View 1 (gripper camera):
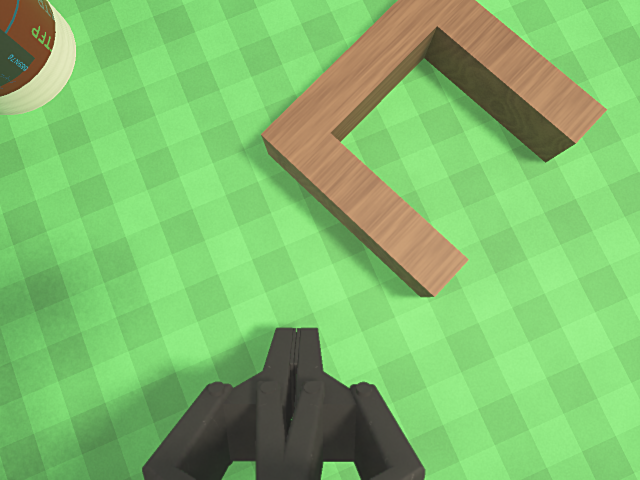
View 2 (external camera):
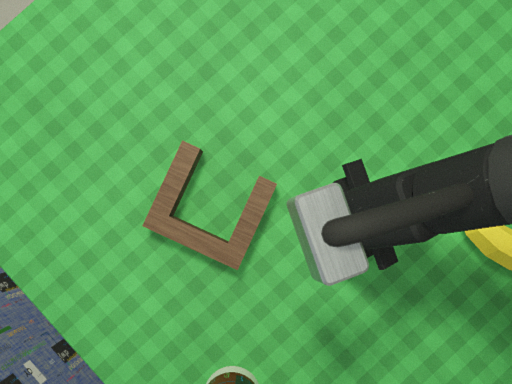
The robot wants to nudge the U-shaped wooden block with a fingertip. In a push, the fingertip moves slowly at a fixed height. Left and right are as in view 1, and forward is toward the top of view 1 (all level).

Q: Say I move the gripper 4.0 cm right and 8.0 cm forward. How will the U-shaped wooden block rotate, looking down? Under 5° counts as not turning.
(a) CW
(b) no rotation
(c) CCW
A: b

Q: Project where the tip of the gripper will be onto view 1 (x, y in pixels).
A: [400, 146]

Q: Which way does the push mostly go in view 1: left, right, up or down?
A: up

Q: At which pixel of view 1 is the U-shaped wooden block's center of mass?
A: [410, 119]
